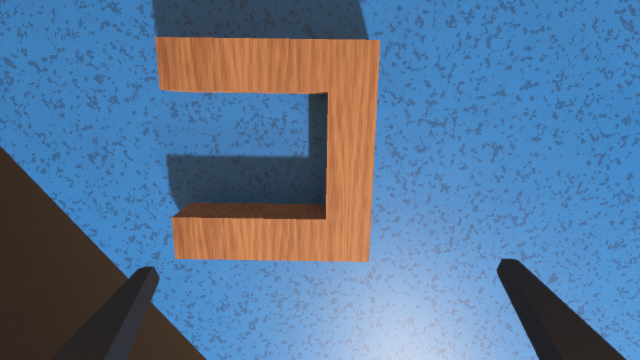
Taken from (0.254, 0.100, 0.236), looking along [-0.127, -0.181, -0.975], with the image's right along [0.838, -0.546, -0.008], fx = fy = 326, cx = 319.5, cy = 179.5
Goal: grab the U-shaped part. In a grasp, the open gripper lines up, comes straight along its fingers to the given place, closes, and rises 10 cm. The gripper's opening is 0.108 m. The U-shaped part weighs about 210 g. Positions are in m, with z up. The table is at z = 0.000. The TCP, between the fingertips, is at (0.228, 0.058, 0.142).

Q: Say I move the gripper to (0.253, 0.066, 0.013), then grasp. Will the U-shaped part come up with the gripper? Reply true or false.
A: true

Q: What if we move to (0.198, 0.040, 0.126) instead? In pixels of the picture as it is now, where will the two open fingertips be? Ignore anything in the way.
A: (145, 326) and (425, 320)

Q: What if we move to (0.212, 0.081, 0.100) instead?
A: (143, 201) and (390, 195)
